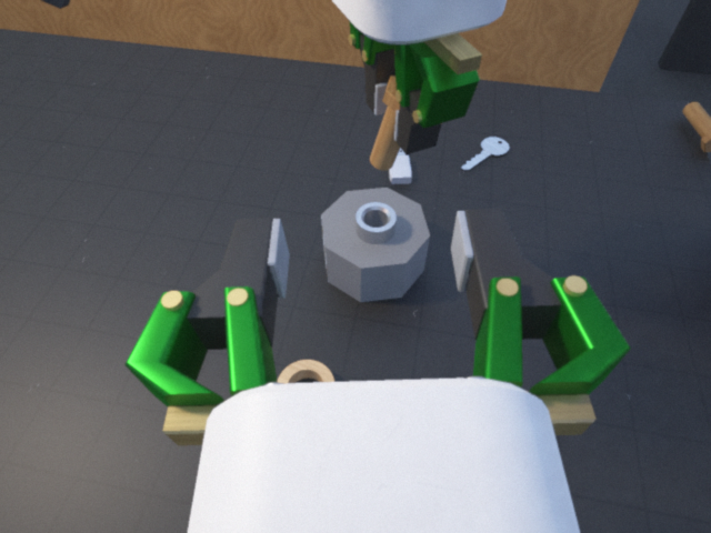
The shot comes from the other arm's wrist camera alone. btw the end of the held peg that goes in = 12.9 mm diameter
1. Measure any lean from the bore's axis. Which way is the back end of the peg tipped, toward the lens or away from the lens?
Toward the lens
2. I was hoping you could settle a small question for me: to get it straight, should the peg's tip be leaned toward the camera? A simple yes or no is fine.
Yes
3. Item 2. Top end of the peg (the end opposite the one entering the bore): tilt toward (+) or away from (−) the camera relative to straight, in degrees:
6°
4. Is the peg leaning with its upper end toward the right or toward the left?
Its upper end is leaning toward the right.
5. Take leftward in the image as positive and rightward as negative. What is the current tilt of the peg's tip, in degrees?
13°
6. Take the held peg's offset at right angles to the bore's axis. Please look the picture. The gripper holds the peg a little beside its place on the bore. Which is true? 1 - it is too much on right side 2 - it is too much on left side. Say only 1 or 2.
1
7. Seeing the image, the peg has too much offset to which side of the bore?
The right
